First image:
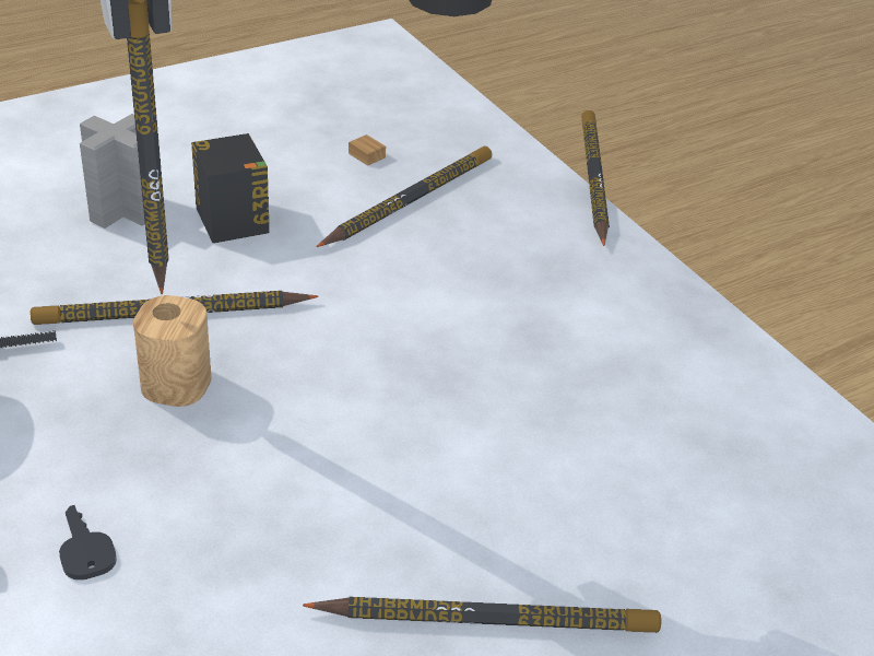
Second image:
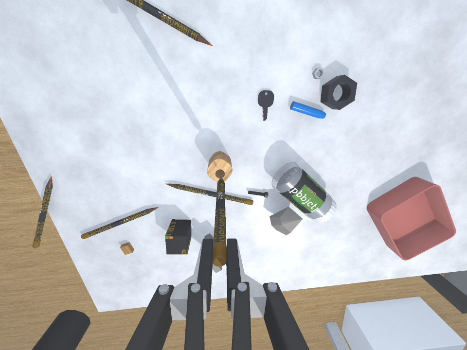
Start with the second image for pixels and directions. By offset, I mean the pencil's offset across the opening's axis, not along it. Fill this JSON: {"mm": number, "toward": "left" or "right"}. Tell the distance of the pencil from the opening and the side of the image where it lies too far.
{"mm": 2, "toward": "right"}

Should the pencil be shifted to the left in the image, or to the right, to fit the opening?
It should be shifted to the left.

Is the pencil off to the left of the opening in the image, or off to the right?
It's off to the right.
